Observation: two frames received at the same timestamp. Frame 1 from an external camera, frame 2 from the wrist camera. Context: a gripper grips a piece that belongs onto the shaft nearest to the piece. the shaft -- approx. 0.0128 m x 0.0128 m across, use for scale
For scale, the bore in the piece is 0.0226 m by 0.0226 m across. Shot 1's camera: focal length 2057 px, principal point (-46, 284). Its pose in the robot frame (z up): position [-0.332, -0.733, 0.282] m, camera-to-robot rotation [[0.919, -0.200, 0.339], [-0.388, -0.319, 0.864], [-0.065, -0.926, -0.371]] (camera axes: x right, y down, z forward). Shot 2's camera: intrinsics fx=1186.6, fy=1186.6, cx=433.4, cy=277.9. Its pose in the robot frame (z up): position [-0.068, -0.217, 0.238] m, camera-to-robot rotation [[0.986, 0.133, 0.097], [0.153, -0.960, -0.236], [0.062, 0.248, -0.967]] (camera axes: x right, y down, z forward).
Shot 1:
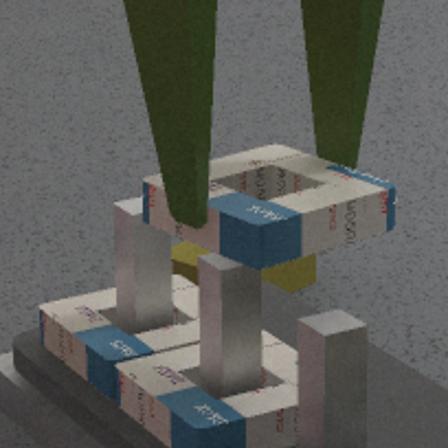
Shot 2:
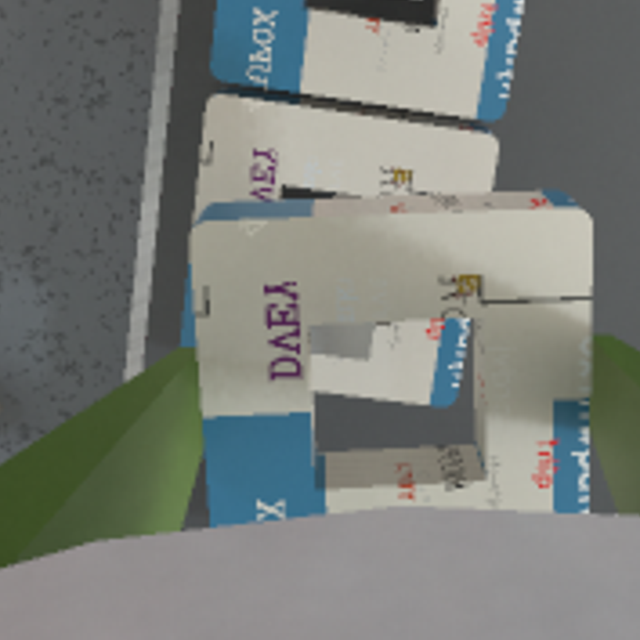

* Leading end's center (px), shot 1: (267, 225)
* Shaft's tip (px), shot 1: (229, 258)
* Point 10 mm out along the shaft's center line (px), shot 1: (228, 225)
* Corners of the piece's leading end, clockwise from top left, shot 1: (139, 221), (276, 184), (398, 229), (257, 271)
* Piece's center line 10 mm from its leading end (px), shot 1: (267, 191)
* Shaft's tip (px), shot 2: (331, 313)
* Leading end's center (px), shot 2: (393, 373)
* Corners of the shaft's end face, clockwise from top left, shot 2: (293, 265), (381, 277), (369, 360), (282, 349)
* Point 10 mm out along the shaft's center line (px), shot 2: (330, 334)
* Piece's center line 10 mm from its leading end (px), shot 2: (397, 398)
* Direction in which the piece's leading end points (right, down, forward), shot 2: [-0.08, -0.25, 0.96]
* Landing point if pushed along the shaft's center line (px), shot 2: (391, 352)
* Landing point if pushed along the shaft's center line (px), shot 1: (267, 257)
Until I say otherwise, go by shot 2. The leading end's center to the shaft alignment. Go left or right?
Left
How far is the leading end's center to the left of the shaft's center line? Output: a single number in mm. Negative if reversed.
-8.7
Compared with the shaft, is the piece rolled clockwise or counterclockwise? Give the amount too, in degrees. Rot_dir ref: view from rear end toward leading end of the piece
Counterclockwise, 10°
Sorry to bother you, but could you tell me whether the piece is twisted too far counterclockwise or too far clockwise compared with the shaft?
Counterclockwise
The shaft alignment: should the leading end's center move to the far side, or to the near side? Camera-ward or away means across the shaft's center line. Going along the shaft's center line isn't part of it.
Near side
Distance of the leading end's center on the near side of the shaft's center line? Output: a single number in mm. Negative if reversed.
-6.0
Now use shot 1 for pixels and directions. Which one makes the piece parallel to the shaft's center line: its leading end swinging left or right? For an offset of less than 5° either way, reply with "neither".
neither
